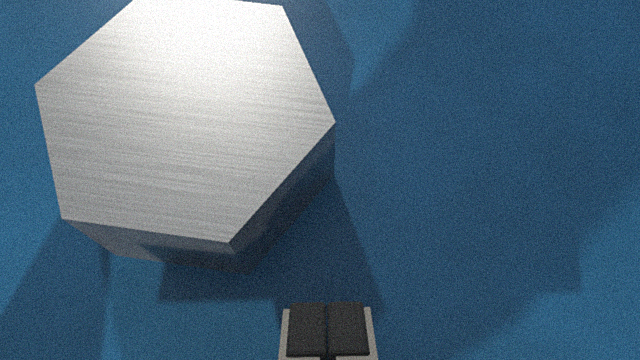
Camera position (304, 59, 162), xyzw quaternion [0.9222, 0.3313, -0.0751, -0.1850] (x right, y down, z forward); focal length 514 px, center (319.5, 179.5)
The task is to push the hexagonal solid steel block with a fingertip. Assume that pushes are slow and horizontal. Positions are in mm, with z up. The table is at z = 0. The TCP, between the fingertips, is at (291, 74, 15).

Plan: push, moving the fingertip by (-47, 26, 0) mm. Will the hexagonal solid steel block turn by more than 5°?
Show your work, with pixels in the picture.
The push goes from (326, 319) to (263, 157).
In the picture, it goes mostly up.
The center of mass is at (197, 133). Projected to the push's height, it's at (199, 138).
The push's line passes right of the center of mass.
Pushing up, right of the center of mass, turns it counterclockwise.
Answer: Yes.
